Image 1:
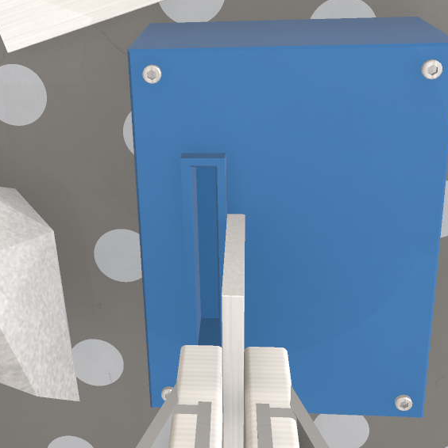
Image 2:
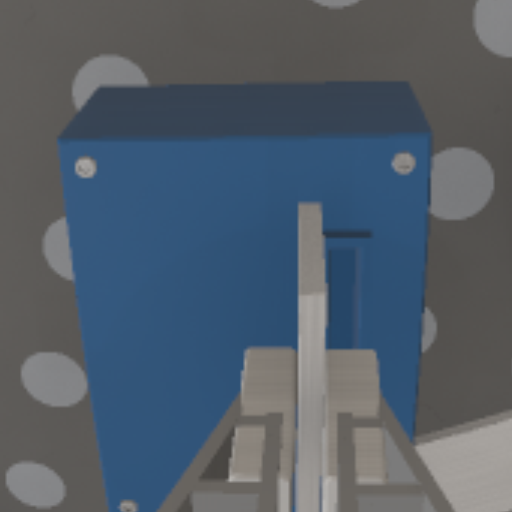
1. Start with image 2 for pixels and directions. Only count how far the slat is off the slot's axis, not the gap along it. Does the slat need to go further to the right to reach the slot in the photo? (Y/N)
Y
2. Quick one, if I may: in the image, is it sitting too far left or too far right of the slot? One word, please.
left
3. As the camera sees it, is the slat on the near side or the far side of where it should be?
the near side
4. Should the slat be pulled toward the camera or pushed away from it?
pushed
